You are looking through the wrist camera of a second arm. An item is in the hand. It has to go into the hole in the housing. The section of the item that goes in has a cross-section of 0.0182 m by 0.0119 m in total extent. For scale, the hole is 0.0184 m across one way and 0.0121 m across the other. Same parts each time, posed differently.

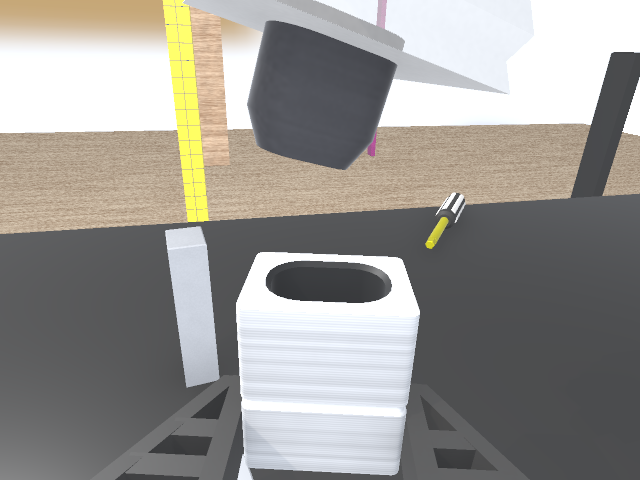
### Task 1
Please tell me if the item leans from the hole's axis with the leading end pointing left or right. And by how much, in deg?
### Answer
15° left

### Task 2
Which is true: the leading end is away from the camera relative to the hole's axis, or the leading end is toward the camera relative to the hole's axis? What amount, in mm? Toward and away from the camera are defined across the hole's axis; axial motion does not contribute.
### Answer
0.3 mm away

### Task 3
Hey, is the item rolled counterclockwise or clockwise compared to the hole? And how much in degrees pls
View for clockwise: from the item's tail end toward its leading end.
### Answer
23° counterclockwise
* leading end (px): (302, 156)
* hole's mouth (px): (328, 279)

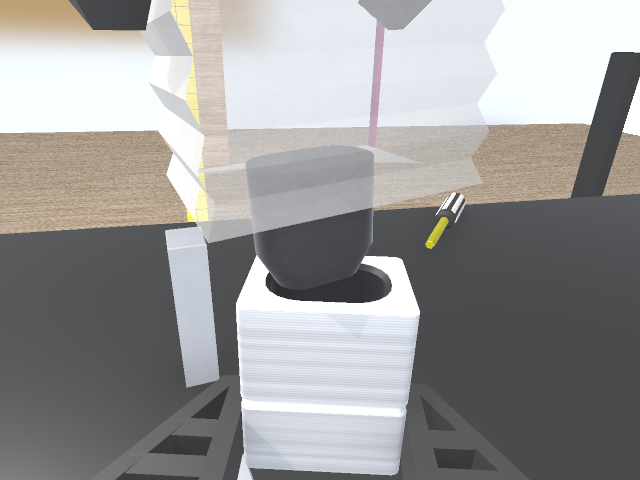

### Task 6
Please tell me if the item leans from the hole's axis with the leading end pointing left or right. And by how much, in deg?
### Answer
4° right

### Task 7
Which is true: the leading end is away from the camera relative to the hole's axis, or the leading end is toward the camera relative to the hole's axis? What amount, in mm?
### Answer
0.1 mm away

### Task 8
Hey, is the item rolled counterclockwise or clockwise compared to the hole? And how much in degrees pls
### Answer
28° counterclockwise
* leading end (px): (316, 270)
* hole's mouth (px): (328, 279)

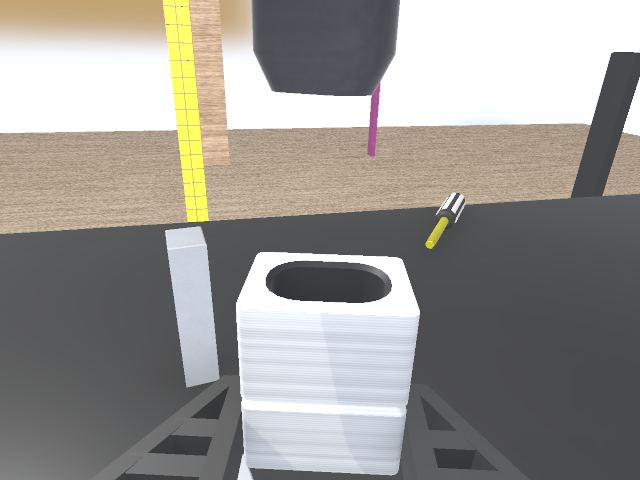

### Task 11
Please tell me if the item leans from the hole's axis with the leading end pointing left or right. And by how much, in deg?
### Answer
0°

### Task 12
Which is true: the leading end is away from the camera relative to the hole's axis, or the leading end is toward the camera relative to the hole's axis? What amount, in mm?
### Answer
1.7 mm toward

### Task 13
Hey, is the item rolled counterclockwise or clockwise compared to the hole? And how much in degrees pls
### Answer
28° clockwise
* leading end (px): (321, 92)
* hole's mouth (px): (328, 279)

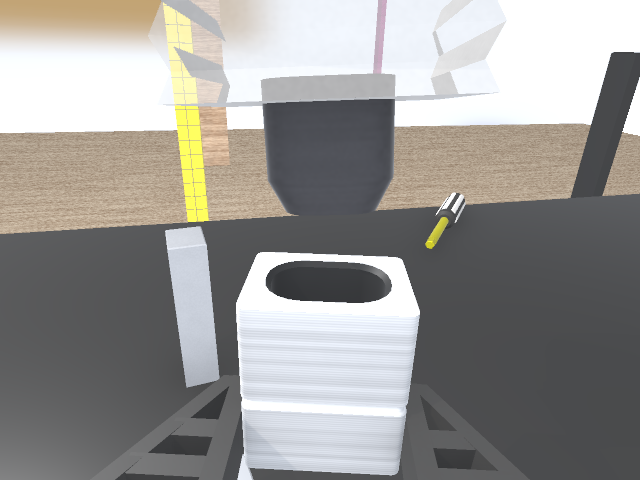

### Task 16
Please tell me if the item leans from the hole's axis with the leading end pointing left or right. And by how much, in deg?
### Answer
4° right

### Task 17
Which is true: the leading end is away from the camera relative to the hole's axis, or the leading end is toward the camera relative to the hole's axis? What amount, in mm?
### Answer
0.0 mm

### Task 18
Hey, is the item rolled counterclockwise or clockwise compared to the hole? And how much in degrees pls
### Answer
0°
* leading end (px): (331, 208)
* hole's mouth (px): (328, 279)

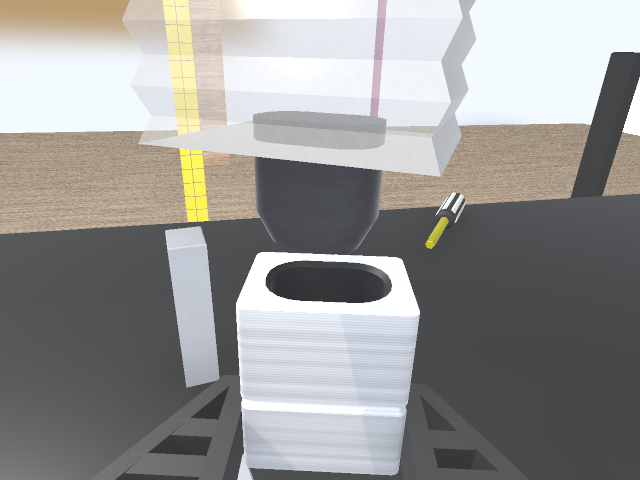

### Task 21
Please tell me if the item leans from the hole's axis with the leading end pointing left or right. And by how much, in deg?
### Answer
0°

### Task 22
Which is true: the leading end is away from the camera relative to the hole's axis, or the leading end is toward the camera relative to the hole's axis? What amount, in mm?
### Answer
0.4 mm toward

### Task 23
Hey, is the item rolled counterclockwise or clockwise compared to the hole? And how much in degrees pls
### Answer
19° clockwise
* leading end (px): (316, 239)
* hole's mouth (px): (328, 279)

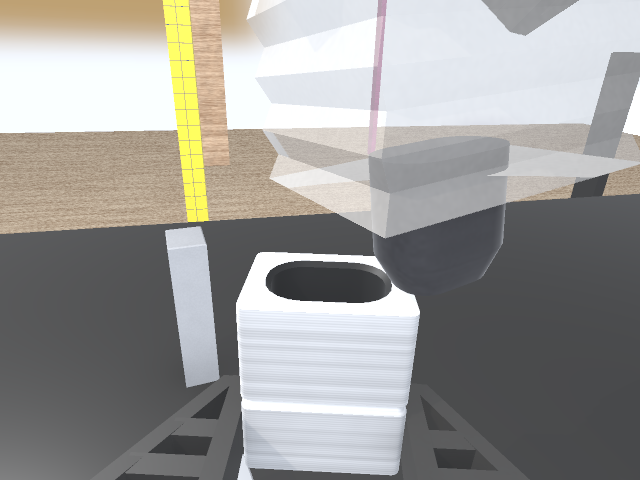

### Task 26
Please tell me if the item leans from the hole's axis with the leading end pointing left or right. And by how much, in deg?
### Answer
7° right

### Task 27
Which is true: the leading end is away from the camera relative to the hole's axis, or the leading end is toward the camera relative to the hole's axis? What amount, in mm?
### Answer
3.3 mm toward

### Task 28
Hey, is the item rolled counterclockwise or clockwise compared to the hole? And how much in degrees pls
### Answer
28° counterclockwise
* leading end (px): (437, 275)
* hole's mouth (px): (328, 279)

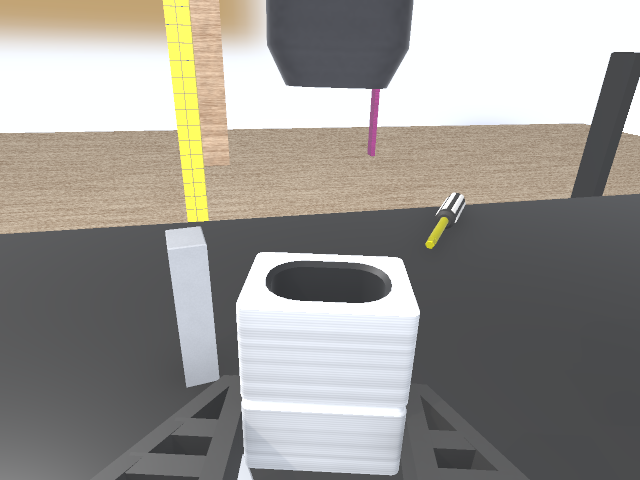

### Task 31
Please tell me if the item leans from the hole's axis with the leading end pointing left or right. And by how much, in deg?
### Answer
0°

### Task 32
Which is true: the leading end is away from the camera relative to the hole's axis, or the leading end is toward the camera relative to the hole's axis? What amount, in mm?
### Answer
0.0 mm

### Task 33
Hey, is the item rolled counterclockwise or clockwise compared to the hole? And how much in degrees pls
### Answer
0°
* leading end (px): (336, 86)
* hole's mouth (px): (328, 279)
